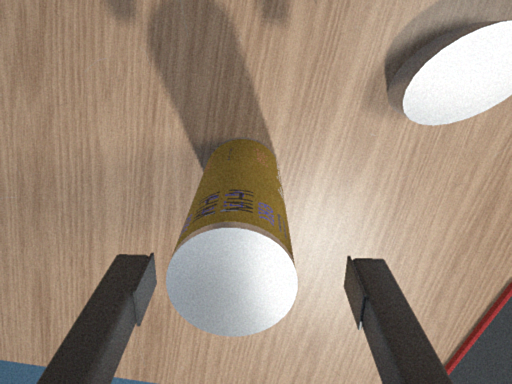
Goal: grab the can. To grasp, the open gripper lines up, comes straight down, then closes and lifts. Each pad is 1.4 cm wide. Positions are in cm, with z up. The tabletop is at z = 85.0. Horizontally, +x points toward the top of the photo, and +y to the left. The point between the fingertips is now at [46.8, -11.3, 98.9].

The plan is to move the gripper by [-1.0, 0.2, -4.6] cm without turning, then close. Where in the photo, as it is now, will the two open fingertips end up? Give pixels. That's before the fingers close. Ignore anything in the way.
[175, 232] and [319, 234]

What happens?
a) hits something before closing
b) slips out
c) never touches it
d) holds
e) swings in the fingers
d

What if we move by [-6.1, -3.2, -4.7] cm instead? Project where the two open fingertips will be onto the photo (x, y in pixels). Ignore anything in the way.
[245, 313] and [375, 315]

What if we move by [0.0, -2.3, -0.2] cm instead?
[216, 265] and [403, 268]

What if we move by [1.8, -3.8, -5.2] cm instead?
[255, 176] and [403, 178]

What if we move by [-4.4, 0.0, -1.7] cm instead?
[174, 326] and [329, 329]
